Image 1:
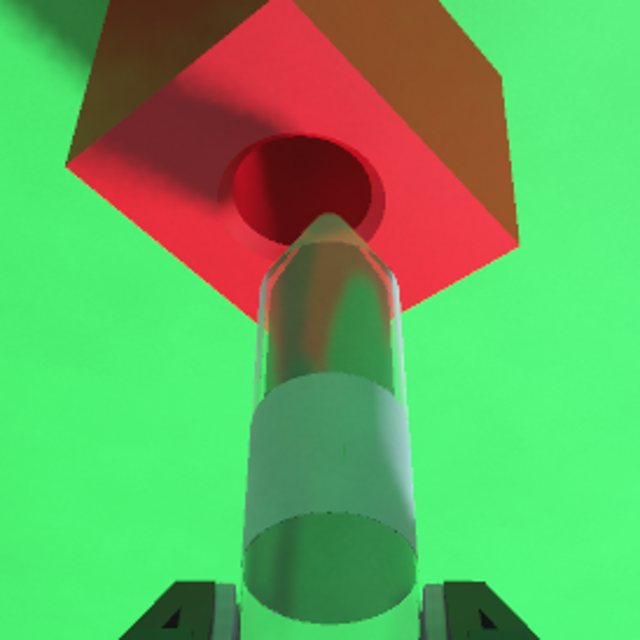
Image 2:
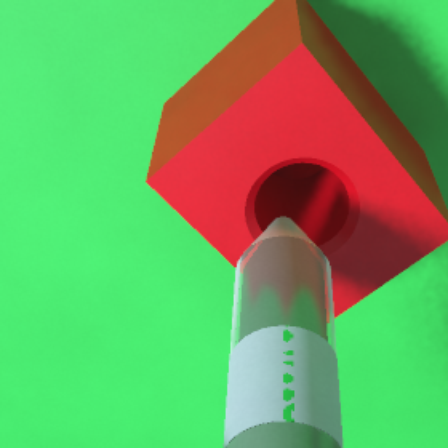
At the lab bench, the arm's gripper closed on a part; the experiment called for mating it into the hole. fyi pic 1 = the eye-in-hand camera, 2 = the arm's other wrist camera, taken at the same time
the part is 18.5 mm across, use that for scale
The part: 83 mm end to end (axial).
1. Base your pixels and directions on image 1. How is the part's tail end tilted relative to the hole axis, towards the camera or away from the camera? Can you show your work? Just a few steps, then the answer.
If it were straight, the part would be seen about 40° from end-on
It's seen about 34° from end-on
Its tail end leans 40 - 34 = 6° towards the camera, so its tip points away from the camera
So: towards
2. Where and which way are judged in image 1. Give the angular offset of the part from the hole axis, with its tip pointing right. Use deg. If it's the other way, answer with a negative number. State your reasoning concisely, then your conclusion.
Tip at [329, 227]
50 mm back along its center line: [329, 483]
If it were straight, that would be at [317, 512]
The difference has a component of 10.0 px right
At about 8.79 px/mm, that's 10.0 / 8.79 = 1.1 mm
Its tail end leans asin(1.1 / 50) = 1° that way, so its tip points left
So: -1
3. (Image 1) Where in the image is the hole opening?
[301, 202]
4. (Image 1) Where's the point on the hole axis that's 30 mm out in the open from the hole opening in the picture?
[291, 352]
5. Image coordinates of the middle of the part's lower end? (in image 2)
[283, 226]
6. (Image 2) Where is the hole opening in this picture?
[302, 212]
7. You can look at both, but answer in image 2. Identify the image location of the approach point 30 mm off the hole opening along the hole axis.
[310, 289]
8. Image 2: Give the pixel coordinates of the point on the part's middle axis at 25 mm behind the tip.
[283, 303]
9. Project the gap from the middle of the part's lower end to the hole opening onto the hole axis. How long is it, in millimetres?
5.5 mm
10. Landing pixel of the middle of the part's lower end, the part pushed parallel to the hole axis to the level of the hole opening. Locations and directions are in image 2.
[282, 213]
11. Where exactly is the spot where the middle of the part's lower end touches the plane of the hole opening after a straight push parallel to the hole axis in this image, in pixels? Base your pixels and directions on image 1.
[330, 202]
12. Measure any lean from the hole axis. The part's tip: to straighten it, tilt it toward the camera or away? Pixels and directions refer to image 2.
Away, by 6°.
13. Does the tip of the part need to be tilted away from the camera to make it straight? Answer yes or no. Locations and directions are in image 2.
yes
